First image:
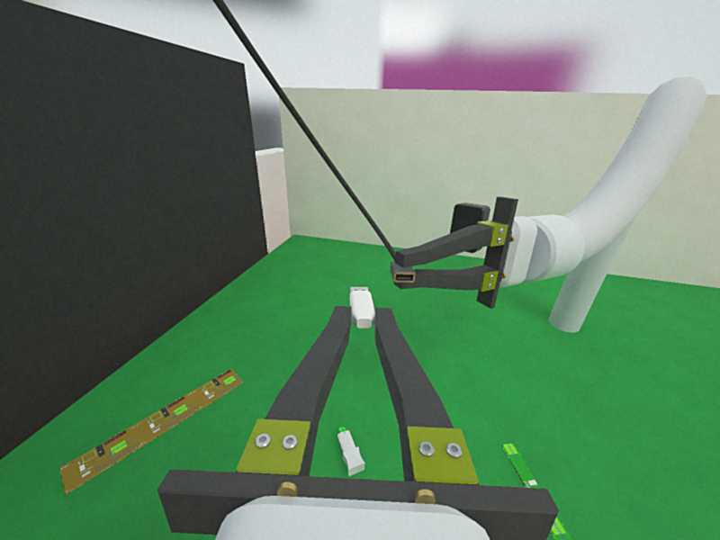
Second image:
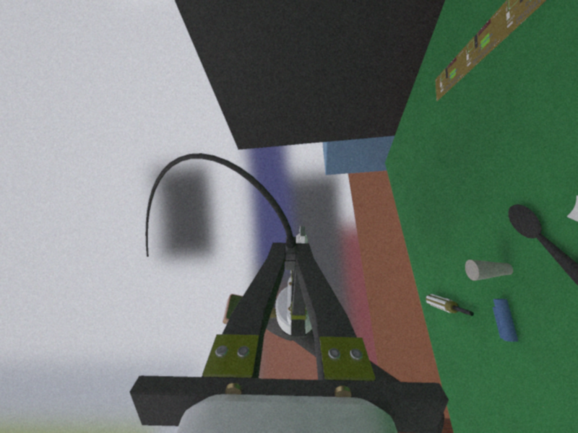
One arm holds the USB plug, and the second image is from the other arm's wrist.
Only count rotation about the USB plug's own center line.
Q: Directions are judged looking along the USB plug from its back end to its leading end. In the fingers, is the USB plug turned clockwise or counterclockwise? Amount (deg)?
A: 0°
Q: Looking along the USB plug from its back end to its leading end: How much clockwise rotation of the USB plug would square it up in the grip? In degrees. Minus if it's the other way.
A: 0
